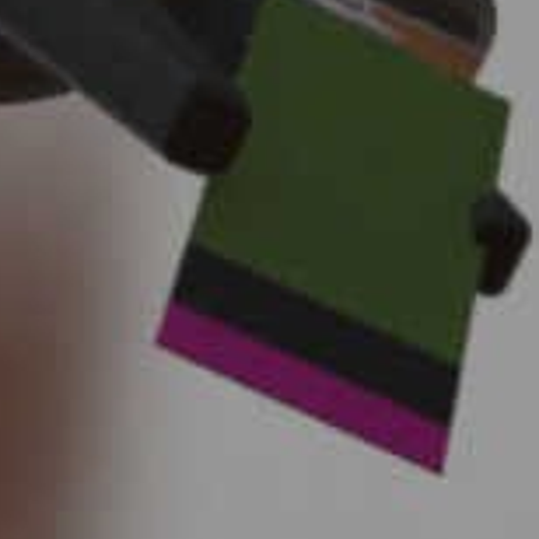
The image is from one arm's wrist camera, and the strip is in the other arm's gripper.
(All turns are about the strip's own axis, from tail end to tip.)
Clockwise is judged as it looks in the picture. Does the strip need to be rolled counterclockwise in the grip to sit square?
No
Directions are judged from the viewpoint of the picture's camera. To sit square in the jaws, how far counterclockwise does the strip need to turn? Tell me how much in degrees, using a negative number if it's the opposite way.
-8
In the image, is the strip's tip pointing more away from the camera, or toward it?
Toward
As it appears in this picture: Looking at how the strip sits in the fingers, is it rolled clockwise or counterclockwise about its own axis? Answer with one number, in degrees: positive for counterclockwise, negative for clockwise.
8
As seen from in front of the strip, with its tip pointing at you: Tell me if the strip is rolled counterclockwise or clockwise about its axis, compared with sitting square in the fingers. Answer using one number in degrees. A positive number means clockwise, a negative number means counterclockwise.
-8
